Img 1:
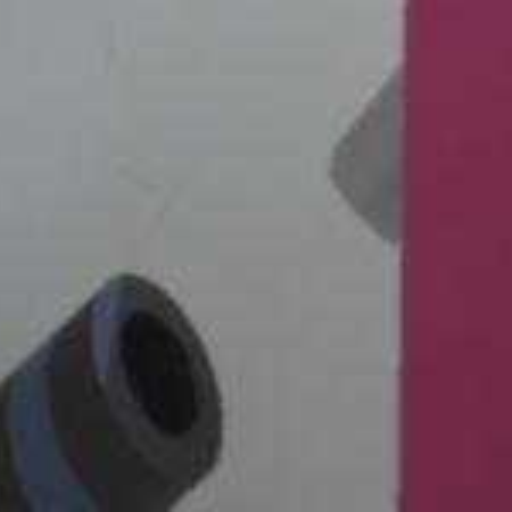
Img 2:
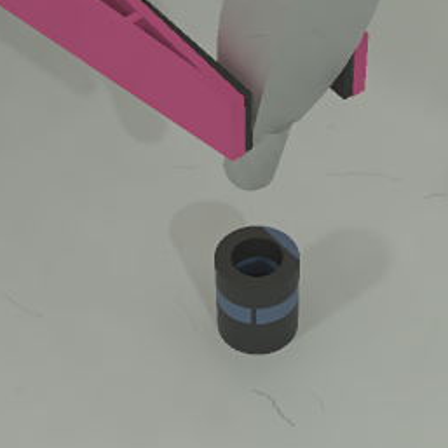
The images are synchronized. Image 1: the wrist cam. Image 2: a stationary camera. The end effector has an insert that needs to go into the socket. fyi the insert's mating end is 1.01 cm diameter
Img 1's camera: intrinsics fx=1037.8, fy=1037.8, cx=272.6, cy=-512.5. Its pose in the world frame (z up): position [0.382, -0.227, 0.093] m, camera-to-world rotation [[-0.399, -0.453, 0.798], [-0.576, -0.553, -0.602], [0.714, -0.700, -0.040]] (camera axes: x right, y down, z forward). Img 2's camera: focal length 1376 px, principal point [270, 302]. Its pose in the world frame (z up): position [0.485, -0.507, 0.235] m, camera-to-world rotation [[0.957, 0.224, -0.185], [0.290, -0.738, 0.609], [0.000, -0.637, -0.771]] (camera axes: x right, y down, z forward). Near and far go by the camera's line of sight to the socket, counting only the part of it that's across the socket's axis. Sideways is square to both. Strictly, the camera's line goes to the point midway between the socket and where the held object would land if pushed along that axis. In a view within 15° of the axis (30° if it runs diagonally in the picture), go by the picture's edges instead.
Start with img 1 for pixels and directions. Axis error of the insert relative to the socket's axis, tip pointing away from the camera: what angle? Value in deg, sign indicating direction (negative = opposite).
-14
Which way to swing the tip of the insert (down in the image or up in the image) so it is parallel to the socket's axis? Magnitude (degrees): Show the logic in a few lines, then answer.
Tip at [361, 208]
10 mm back along its center line: [428, 119]
If it were straight, that would be at [436, 136]
The difference has a component of 18.5 px up in the image
At about 12.04 px/mm, that's 18.5 / 12.04 = 1.5 mm
Its back end leans asin(1.5 / 10) = 9° that way, so its tip points down in the image
So: 9° up
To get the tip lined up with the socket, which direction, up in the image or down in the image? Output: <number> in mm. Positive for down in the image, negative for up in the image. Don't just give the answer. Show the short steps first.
Tip at [361, 208], socket at [159, 370]
Gap along the axis ≈ 25.4 mm
Pushed straight in, it lands at [170, 386]
Its miss has a component of 19.8 px down in the image
Scale that way ≈ 12.38 px/mm
Offset = 19.8 / 12.38 = 1.6 mm
So: -1.6
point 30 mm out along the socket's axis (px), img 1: [383, 160]
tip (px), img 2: [248, 172]
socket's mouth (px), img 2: [257, 257]
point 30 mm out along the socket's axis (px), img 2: [255, 152]
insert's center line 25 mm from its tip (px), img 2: [271, 97]
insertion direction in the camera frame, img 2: [0.00, 0.64, 0.77]
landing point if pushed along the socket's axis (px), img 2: [249, 259]
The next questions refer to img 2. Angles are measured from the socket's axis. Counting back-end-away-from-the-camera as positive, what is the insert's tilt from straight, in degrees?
-13 degrees
